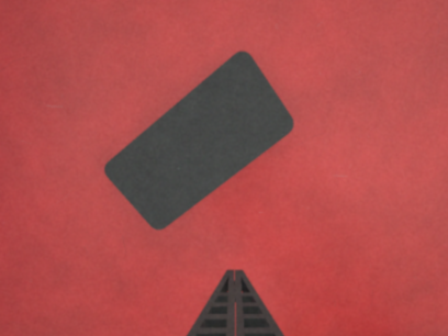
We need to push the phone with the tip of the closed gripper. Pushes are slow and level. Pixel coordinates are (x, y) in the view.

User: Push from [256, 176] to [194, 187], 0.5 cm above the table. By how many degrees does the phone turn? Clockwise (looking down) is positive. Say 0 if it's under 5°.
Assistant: 12
